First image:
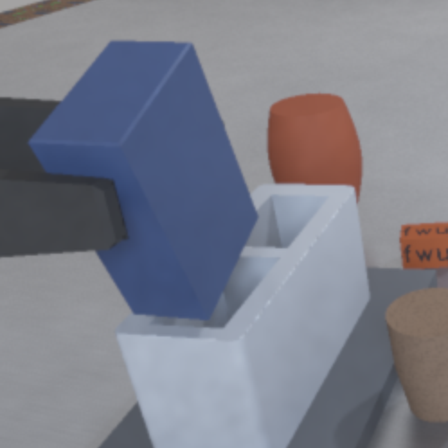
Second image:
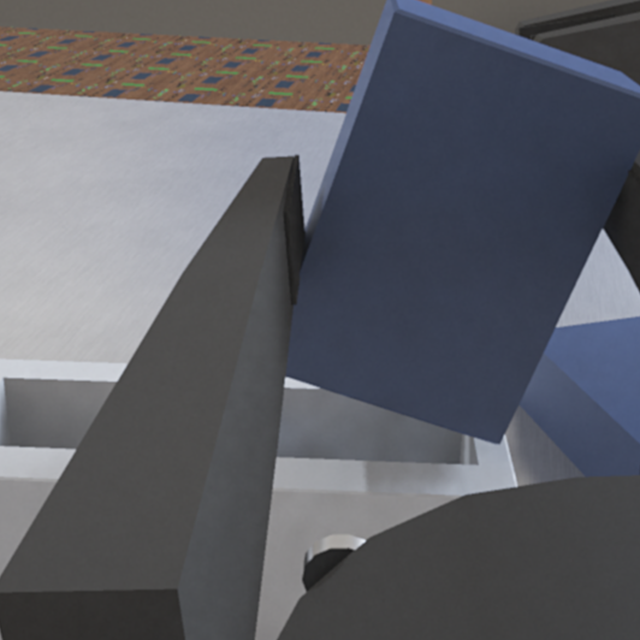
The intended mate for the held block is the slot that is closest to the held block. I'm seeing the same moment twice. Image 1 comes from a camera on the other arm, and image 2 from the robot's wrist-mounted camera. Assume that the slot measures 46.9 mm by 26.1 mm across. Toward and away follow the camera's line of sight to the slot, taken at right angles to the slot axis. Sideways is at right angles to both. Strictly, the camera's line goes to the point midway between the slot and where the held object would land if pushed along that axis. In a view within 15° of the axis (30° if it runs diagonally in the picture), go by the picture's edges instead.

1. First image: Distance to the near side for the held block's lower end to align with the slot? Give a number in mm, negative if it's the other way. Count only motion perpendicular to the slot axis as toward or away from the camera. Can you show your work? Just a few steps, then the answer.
The first image: bottom at (199, 264), slot at (218, 288)
The second image: bottom at (380, 377), slot at (356, 423)
Let g be the gap along the axis, d the offset away from the first image's camera, and s the offset to the right in the first image
s ≈ -3.8 mm
In the first image it looks 9.1 mm out along the axis: 0.88 g + 0.47 d = 9.1
In the second image it looks 4.5 mm across the axis (right is positive): -0.83 d - 0.55 s = 4.5
Solving: g = 11.9 mm, d = -2.9 mm
=> -2.9
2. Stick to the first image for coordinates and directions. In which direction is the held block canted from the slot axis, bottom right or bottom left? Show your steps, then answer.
Bottom at (199, 264)
50 mm back along its center line: (141, 145)
If it were straight, that would be at (161, 118)
The difference has a component of 24.9 px left
At about 3.63 px/mm, that's 24.9 / 3.63 = 6.9 mm
Its back end leans asin(6.9 / 50) = 8° that way, so its bottom points right
=> right
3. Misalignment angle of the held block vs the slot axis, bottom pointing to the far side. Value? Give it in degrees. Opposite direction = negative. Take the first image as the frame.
16
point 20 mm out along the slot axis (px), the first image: (205, 236)
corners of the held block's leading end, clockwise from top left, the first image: (192, 215), (256, 219), (208, 320), (137, 314)
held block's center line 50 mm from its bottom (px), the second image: (476, 144)
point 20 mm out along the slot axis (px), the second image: (359, 335)
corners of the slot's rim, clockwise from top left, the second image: (248, 386), (465, 394), (478, 465), (234, 455)
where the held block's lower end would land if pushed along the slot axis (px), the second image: (378, 428)
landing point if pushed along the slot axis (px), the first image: (207, 295)
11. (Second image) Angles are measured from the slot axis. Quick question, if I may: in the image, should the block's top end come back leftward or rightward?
It should come back 18° leftward.
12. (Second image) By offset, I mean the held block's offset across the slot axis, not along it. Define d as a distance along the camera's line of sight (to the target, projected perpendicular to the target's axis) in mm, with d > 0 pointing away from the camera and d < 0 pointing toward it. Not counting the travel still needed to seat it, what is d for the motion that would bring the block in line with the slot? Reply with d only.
1.6
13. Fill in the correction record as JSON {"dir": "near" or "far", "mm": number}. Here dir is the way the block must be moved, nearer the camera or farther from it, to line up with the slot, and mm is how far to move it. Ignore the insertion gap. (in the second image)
{"dir": "far", "mm": 1.6}
